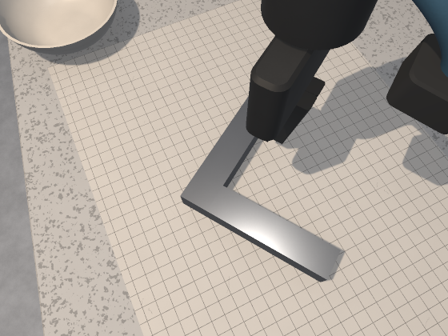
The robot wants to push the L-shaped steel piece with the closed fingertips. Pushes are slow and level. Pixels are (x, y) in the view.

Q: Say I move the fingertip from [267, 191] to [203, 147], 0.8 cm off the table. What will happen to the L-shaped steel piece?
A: It slides along with almost no turn.
